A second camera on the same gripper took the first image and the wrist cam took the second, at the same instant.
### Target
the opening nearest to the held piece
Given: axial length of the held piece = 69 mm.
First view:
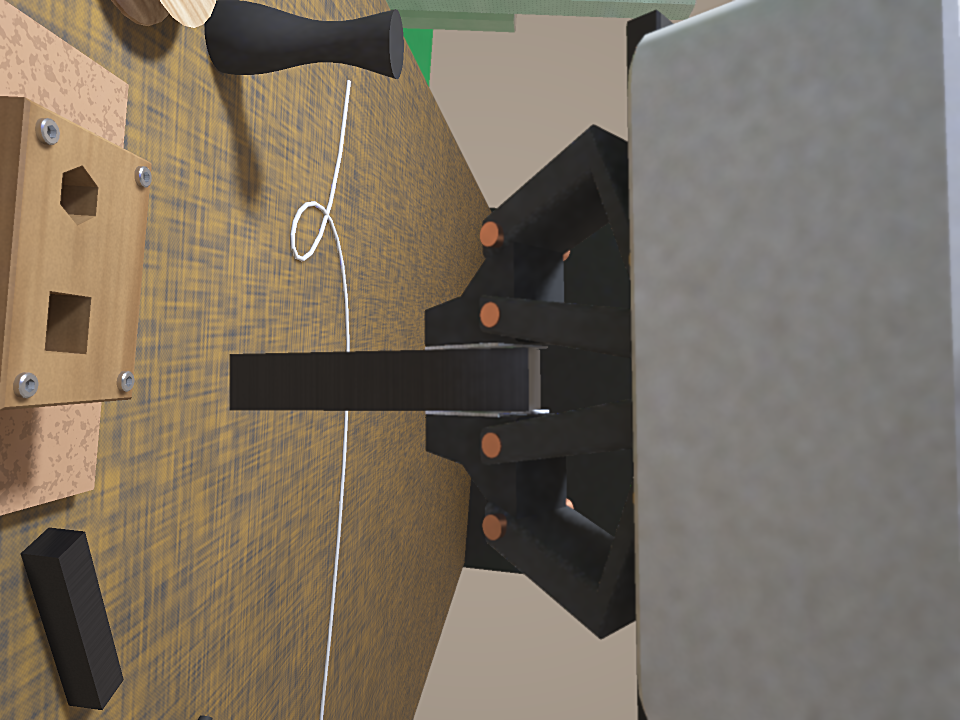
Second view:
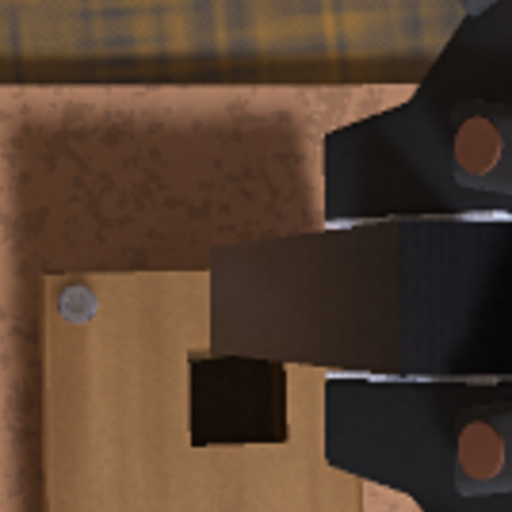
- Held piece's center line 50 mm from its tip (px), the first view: (446, 380)
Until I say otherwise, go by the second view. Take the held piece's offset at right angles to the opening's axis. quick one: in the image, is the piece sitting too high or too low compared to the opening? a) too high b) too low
a
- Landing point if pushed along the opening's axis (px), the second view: (239, 328)
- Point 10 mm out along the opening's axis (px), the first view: (107, 327)
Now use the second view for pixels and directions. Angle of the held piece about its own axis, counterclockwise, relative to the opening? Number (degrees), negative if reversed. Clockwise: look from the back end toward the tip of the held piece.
-1
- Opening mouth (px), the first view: (68, 324)
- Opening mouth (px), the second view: (238, 395)
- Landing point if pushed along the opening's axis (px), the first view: (63, 365)
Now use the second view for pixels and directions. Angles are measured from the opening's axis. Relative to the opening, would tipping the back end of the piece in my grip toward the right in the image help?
No
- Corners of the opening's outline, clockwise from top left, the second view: (187, 349), (284, 345), (288, 442), (190, 446)
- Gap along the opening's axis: 46 mm
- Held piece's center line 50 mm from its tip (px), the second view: (395, 298)
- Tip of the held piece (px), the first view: (246, 382)
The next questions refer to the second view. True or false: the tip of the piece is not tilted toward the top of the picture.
False
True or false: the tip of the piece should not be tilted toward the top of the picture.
True
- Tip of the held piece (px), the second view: (261, 299)
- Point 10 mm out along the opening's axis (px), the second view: (242, 393)
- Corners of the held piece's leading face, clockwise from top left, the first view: (229, 354), (261, 355), (261, 407), (229, 410)
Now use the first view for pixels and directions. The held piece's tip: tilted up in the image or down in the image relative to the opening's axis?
Down
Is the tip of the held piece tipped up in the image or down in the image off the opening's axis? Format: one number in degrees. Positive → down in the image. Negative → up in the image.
5
